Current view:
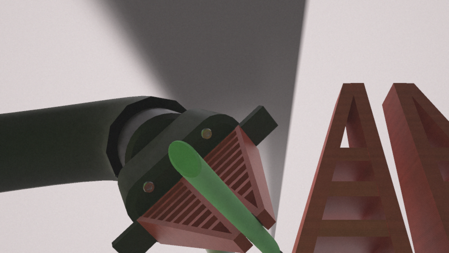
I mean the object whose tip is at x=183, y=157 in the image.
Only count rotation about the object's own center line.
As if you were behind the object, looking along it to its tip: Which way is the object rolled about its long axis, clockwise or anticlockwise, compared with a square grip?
Anticlockwise
